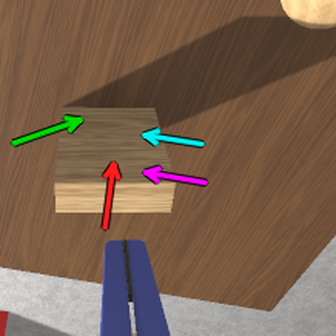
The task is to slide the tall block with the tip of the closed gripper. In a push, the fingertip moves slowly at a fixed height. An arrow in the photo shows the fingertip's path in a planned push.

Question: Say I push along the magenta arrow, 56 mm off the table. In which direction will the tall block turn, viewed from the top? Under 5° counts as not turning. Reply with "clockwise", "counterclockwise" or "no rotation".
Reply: no rotation
